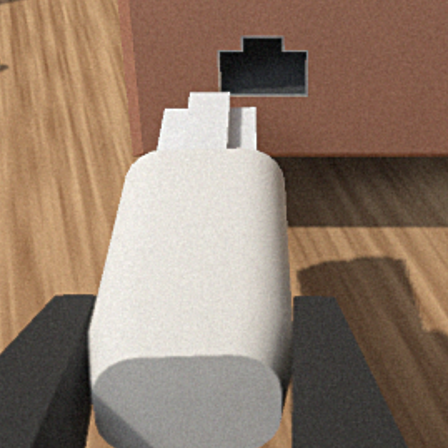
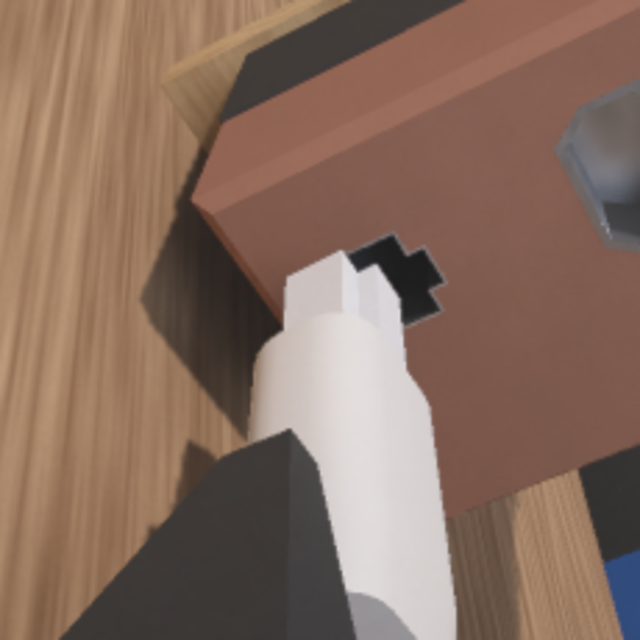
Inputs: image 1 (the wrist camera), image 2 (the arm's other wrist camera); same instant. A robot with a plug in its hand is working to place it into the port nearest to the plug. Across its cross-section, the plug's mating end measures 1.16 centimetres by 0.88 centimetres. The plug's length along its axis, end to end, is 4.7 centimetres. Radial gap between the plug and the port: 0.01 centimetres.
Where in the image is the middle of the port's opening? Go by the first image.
(263,73)

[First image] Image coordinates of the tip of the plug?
(211,129)

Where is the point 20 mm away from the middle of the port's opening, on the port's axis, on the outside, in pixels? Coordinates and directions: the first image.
(258,158)

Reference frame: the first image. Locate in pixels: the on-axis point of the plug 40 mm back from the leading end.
(192,349)

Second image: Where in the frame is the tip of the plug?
(342,302)

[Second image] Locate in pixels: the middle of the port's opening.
(391,284)

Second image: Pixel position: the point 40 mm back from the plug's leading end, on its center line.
(349,596)

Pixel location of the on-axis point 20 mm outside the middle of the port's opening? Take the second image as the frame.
(384,391)

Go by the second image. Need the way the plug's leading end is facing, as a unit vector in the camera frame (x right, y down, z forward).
[-0.11, -0.49, 0.86]

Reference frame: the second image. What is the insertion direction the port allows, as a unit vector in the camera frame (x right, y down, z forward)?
[-0.02, -0.50, 0.87]

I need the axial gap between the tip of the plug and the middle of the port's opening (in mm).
11 mm

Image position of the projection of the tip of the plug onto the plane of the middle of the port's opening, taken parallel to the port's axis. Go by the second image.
(349,249)

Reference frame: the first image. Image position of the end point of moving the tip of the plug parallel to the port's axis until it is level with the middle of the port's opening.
(217,86)

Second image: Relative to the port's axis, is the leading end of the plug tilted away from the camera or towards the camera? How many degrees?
away, 1°

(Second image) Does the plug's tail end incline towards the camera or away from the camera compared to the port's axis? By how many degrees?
towards, 1°

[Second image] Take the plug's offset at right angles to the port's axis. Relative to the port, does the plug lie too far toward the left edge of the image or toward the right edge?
It lies too far toward the left edge.

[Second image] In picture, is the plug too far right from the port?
No

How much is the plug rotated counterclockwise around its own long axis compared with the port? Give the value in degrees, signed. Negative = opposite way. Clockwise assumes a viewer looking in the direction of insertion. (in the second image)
0

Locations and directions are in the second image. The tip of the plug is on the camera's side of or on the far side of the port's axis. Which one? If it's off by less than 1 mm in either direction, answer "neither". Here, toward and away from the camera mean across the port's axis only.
camera's side

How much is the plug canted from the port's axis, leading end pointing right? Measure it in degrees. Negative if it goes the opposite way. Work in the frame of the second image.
-5

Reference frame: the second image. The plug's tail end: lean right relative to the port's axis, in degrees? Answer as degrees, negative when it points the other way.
5
